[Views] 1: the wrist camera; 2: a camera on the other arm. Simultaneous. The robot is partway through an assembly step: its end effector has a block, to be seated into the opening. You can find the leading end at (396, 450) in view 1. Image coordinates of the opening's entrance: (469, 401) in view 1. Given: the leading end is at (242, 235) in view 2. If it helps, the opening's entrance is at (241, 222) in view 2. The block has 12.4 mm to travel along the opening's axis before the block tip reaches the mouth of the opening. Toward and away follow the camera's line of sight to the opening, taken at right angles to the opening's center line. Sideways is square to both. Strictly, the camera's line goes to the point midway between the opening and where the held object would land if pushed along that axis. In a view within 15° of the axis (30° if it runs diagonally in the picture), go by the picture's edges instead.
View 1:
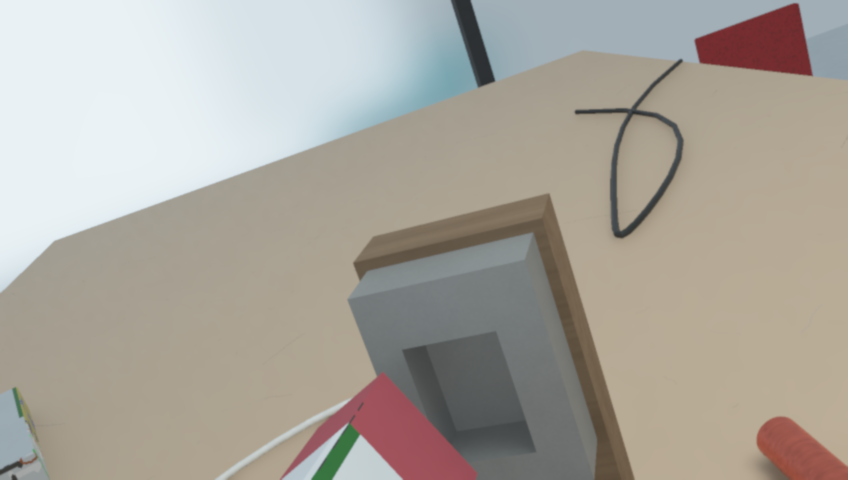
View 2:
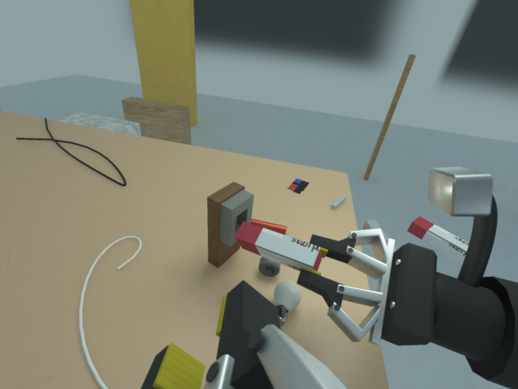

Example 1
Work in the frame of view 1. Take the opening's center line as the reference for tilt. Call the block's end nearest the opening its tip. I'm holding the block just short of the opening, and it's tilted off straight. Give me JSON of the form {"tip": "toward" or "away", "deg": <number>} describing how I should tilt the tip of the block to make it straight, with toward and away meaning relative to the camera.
{"tip": "toward", "deg": 9}

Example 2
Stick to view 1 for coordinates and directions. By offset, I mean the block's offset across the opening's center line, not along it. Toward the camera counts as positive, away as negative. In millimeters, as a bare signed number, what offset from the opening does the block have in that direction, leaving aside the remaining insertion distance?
-8.5

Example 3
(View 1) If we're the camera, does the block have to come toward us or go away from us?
toward us

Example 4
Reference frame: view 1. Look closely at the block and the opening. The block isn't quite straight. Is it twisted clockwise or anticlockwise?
anticlockwise

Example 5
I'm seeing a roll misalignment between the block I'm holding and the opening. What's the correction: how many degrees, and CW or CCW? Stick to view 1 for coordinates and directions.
27° CW
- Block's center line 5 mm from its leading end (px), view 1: (390, 462)
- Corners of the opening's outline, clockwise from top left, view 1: (401, 349), (496, 331), (536, 452), (445, 465)
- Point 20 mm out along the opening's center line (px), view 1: (450, 459)
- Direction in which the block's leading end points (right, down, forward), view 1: [0.20, -0.22, 0.95]
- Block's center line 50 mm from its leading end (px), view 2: (287, 251)
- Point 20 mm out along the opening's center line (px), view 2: (256, 231)
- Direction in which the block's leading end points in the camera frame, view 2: [-0.86, -0.23, 0.45]
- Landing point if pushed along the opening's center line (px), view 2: (233, 229)
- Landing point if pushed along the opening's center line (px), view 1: (411, 415)
